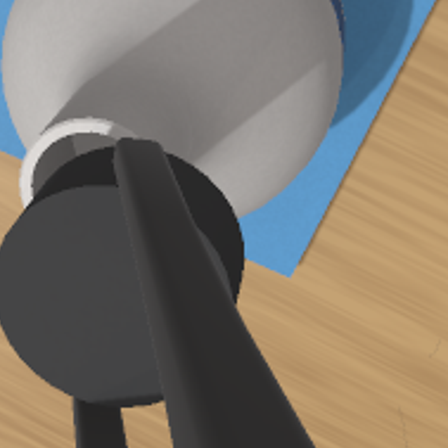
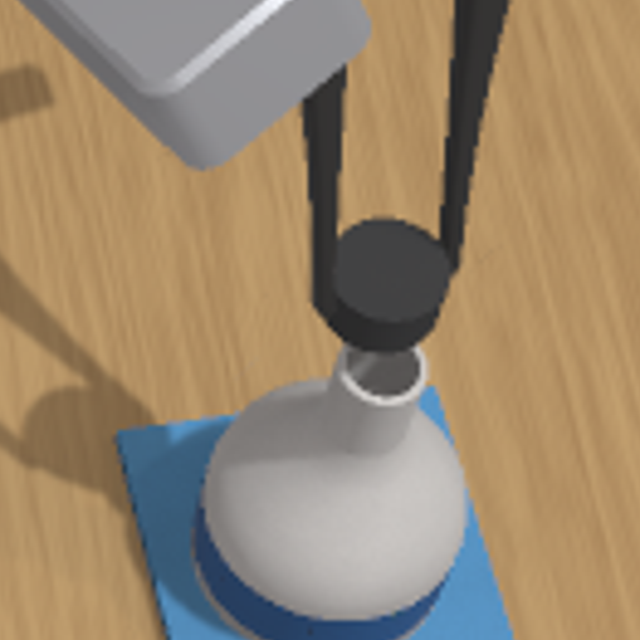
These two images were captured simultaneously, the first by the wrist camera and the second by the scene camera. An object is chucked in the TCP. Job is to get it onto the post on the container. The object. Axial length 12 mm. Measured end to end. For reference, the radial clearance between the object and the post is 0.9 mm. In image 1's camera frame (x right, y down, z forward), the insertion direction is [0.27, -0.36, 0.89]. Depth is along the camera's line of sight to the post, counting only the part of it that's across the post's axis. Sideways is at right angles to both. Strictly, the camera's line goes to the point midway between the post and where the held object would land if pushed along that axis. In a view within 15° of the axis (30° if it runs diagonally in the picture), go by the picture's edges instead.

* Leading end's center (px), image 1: (132, 249)
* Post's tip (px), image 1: (91, 191)
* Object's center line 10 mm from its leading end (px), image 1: (112, 293)
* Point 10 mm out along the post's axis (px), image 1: (69, 226)
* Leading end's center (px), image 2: (378, 302)
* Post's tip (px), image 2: (383, 365)
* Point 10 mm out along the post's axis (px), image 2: (393, 337)
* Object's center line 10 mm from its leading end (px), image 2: (387, 273)
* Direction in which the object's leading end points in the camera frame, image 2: [0.03, 0.48, 0.88]
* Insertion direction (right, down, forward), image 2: [0.02, 0.48, 0.88]
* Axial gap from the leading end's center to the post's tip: 11.3 mm
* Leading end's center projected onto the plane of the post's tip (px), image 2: (367, 335)
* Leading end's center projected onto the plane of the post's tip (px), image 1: (152, 207)
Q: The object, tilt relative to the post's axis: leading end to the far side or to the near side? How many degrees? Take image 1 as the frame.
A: 1 deg to the far side
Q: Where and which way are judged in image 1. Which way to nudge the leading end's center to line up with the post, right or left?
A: Left
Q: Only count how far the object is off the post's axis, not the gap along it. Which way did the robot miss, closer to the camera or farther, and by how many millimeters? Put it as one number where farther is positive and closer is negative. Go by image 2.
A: +5.2 mm
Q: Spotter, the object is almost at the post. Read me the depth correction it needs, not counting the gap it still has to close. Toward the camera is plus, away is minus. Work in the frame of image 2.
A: +5.2 mm
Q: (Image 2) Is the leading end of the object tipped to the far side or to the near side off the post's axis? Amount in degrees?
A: 1 deg to the far side
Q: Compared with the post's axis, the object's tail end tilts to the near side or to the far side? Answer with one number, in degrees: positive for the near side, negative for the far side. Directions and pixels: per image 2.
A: +1
